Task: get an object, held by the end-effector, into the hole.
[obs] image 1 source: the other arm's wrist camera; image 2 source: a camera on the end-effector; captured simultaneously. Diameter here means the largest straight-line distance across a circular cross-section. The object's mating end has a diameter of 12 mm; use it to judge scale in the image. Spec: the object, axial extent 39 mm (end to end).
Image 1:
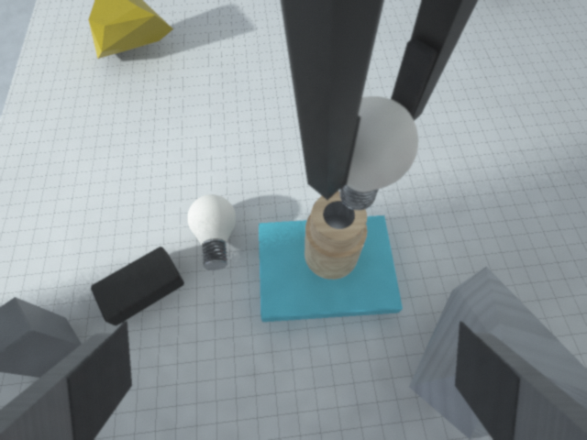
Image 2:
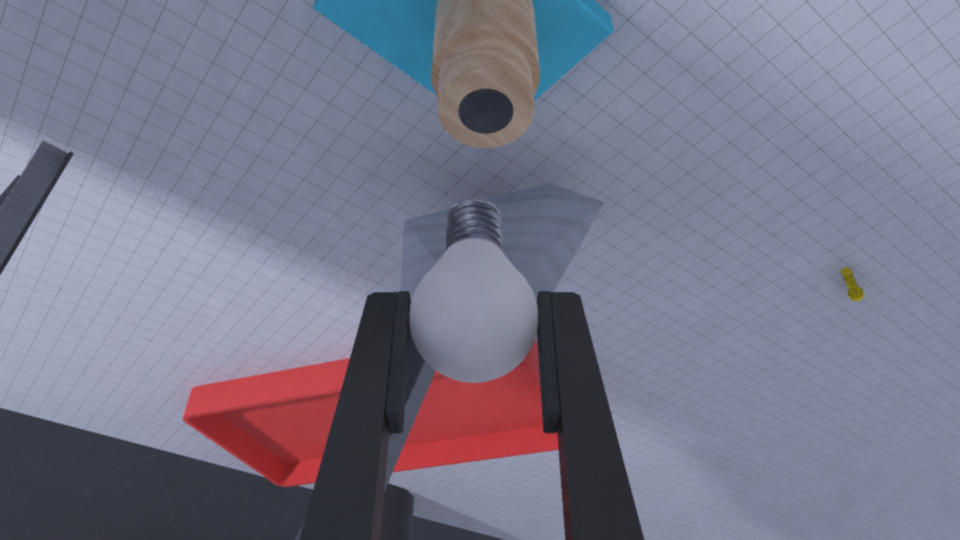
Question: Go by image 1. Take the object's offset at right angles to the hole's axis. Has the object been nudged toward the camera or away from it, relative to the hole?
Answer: Toward it
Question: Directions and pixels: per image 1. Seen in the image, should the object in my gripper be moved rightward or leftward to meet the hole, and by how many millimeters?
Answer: Leftward, 4.8 mm
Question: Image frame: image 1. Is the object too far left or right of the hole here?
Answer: right
